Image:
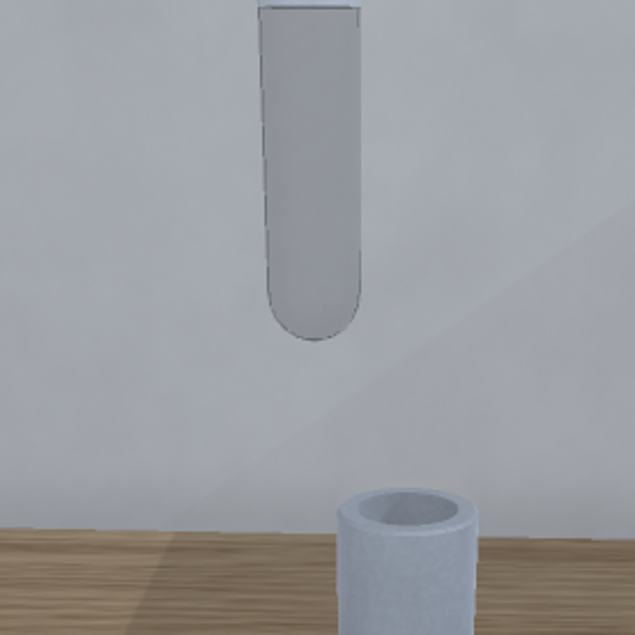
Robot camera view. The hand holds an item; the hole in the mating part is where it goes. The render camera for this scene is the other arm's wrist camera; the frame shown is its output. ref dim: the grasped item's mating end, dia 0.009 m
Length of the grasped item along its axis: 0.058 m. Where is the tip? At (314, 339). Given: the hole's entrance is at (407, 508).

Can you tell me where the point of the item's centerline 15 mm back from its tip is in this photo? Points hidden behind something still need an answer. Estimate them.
(312, 175)
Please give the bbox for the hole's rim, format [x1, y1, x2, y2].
[356, 492, 458, 525]
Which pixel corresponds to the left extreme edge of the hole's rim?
(356, 508)
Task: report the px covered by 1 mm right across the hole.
9.2
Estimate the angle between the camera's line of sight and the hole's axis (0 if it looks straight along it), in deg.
71
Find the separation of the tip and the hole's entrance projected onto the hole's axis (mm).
18.8
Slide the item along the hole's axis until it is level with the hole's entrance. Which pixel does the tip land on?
(318, 521)
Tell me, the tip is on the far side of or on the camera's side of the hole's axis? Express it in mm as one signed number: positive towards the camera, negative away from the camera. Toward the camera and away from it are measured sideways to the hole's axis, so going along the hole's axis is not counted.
+4.1
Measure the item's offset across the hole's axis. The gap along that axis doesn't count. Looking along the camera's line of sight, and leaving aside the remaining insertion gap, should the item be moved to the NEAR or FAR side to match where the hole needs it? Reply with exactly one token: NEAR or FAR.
FAR
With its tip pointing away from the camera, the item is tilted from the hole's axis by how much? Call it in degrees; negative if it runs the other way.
0
